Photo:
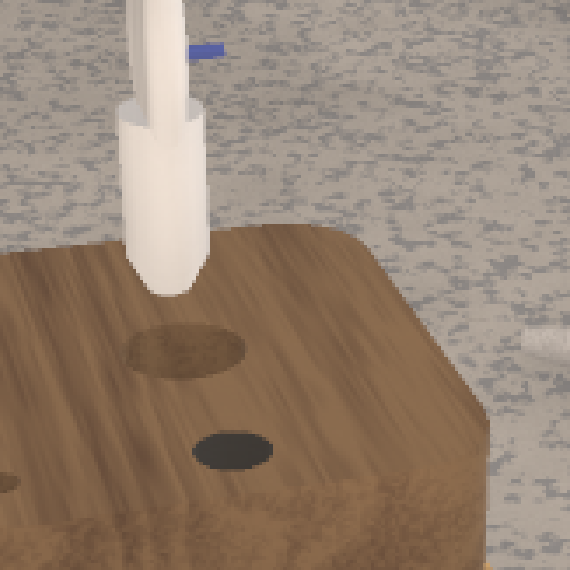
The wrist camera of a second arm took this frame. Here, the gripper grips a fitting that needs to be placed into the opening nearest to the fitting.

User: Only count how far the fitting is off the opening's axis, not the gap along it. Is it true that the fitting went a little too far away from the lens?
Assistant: No
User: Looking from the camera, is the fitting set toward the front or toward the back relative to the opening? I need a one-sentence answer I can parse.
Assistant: It is set toward the front.
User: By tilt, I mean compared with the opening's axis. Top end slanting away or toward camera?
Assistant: toward
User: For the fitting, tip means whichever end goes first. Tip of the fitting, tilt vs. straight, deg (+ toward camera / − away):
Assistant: -3°
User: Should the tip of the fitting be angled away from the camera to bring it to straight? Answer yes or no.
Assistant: no
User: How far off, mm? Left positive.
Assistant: 6 mm
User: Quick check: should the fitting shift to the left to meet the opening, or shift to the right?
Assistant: It should shift to the right.
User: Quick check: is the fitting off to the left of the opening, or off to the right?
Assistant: It's off to the left.
